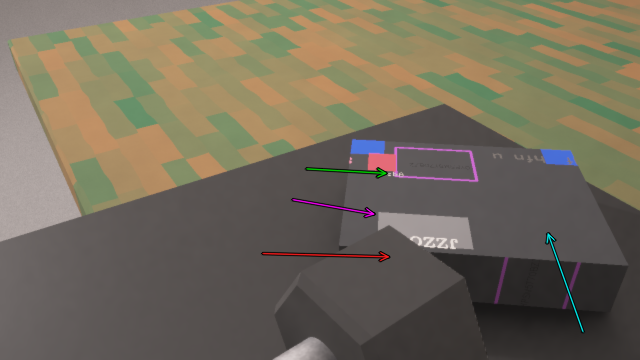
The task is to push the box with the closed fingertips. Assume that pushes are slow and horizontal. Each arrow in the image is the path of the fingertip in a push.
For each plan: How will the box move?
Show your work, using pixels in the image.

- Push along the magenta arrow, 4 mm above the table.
Center of mass: (464, 214)
Path: (292, 199) to (373, 214)
The line of the push goes through the center of mass.
That leaves almost no lever to turn it.
Answer: It slides along with almost no turn.
